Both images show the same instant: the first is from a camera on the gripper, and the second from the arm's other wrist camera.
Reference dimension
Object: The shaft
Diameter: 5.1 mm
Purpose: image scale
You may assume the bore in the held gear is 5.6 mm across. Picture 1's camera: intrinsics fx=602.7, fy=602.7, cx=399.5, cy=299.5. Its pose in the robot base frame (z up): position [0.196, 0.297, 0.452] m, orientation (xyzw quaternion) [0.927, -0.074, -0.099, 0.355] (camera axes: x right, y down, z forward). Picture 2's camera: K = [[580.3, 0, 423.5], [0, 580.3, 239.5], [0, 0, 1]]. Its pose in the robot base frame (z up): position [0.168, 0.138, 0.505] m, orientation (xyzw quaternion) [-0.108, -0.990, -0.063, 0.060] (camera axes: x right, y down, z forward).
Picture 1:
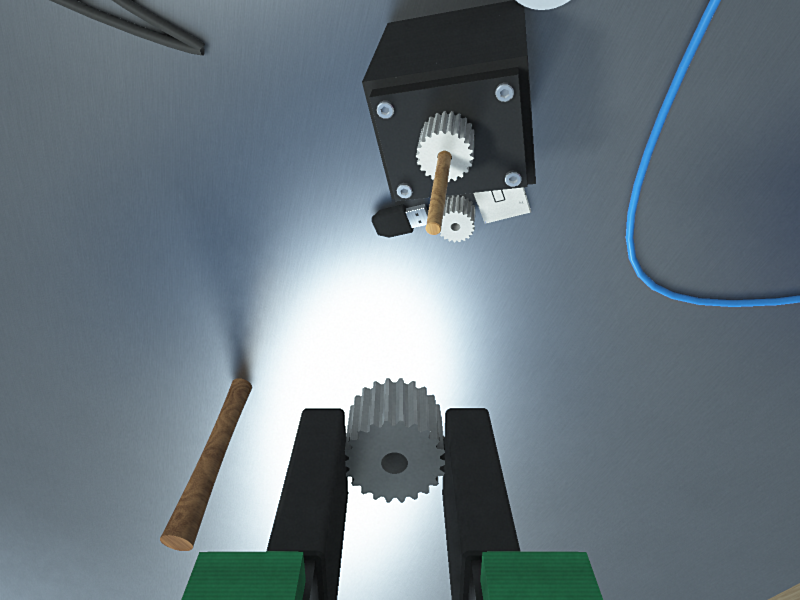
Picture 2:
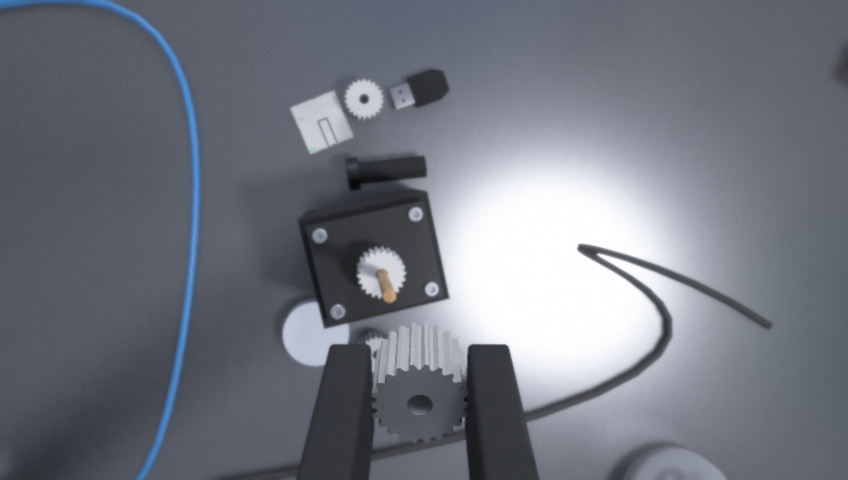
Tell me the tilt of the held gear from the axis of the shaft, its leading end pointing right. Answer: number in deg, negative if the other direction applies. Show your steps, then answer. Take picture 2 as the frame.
Leading end at (420, 359)
10 mm back along its center line: (420, 386)
If it were straight, that would be at (425, 373)
The difference has a component of 5.4 px left
At about 4.35 px/mm, that's 5.4 / 4.35 = 1.2 mm
Its rear end leans asin(1.2 / 10) = 7° that way, so its leading end points right
=> 7
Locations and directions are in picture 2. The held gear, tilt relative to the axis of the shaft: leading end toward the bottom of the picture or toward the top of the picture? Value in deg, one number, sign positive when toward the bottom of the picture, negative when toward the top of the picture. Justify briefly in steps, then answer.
Leading end at (420, 359)
10 mm back along its center line: (420, 386)
If it were straight, that would be at (425, 373)
The difference has a component of 13.2 px toward the bottom of the picture
At about 4.23 px/mm, that's 13.2 / 4.23 = 3.1 mm
Its rear end leans asin(3.1 / 10) = 18° that way, so its leading end points toward the top of the picture
=> -18
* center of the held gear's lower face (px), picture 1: (395, 416)
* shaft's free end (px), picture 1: (433, 229)
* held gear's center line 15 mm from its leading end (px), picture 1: (394, 458)
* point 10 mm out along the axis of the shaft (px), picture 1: (430, 248)
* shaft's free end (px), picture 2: (389, 296)
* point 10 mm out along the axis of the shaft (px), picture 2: (391, 302)
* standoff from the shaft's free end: 75.0 mm
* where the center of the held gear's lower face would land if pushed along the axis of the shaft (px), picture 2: (395, 296)
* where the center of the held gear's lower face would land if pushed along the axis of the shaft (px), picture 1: (426, 228)
